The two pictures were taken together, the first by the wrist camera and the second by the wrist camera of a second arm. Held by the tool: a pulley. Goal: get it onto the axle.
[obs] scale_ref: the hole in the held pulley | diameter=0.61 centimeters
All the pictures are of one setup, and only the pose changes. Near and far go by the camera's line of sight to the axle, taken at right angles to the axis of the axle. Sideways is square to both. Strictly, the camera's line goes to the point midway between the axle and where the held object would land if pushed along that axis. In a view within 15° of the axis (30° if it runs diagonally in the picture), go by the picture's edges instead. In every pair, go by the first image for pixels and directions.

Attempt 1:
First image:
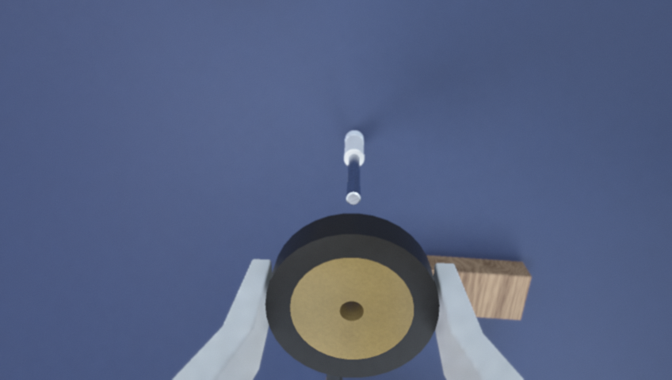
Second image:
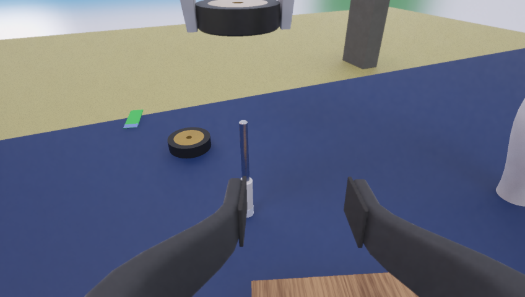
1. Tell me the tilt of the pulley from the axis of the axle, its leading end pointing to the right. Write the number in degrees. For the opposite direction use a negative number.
0
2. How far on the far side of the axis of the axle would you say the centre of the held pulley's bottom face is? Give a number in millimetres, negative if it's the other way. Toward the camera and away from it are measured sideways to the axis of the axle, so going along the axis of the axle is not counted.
0.0
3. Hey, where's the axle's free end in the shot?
[353, 199]

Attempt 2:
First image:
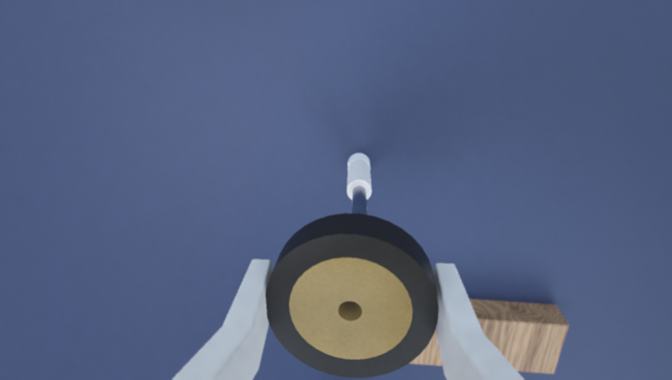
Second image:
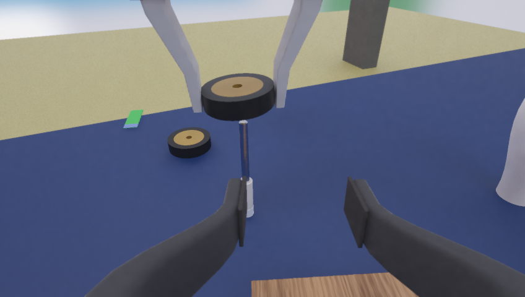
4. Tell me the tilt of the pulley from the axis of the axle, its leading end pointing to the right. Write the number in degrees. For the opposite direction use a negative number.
+4
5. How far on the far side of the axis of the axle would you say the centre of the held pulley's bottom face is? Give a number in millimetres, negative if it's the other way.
+1.7
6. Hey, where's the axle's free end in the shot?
[360, 254]

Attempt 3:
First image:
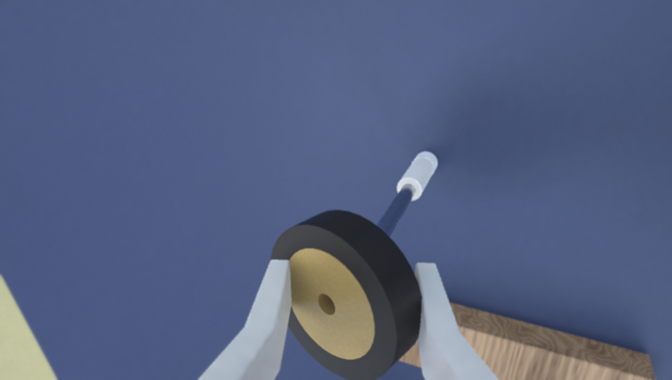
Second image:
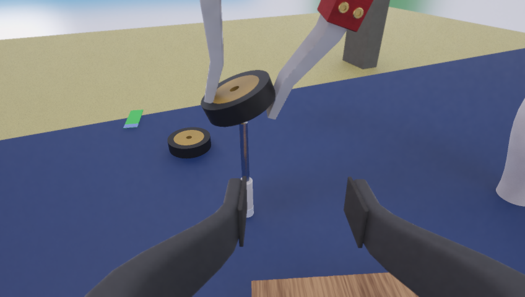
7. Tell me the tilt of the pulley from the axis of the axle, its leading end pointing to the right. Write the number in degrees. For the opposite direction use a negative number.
+18
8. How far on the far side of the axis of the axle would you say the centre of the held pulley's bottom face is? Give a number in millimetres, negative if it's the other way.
+3.6
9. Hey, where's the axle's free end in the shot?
[371, 249]

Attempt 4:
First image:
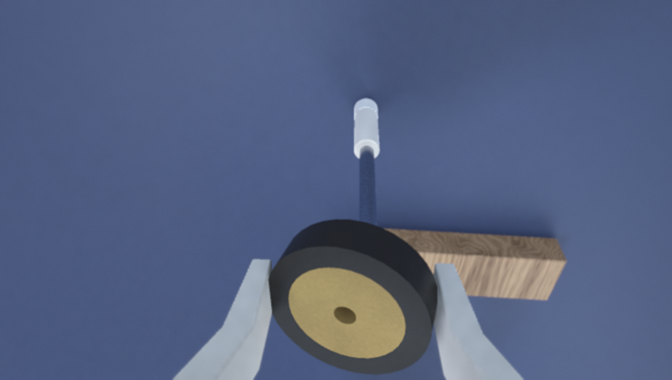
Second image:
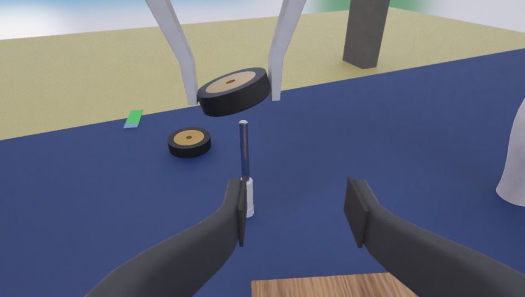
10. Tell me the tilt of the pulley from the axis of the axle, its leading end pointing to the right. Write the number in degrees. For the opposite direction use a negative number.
+16
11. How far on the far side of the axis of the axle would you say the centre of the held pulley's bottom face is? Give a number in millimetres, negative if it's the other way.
+1.5
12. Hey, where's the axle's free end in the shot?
[368, 239]

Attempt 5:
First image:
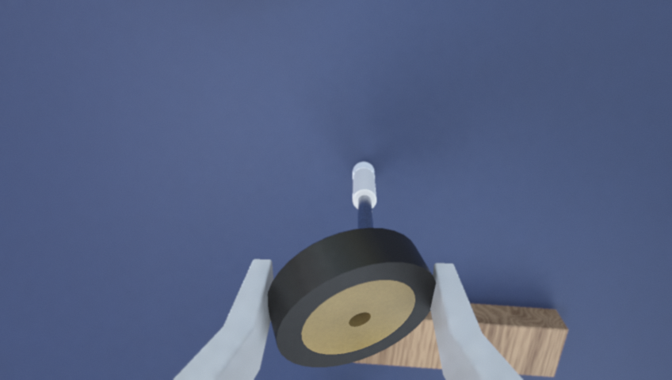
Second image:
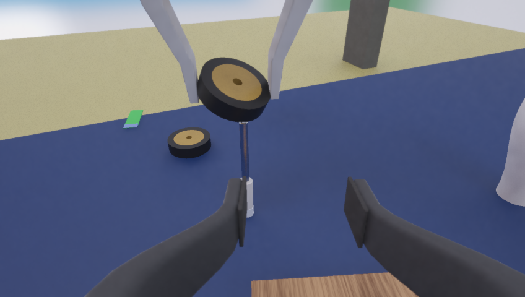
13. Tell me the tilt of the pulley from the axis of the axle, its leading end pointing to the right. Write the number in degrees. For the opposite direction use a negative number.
-20
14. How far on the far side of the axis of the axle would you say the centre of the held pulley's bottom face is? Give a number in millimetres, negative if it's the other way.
-3.9
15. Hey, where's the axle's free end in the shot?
[367, 263]

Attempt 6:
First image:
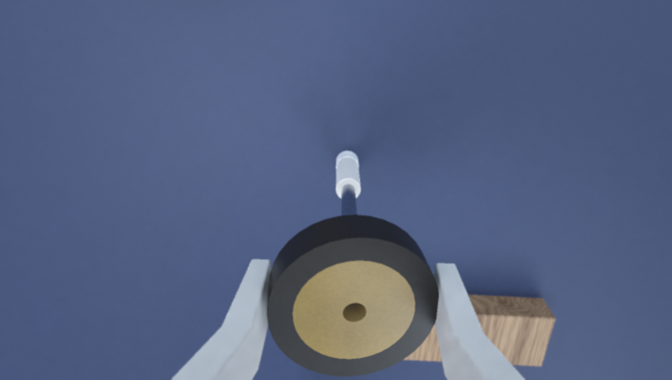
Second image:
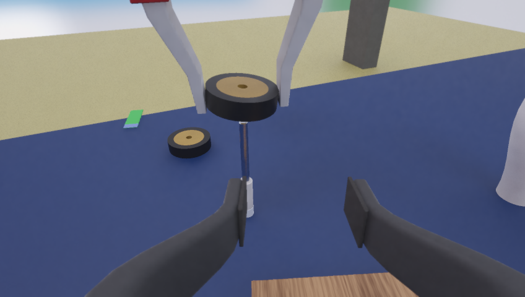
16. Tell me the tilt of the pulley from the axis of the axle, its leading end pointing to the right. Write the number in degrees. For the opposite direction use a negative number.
-6
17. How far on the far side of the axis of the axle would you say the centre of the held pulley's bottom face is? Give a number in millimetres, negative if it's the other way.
+1.8
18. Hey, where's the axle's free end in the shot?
[350, 253]
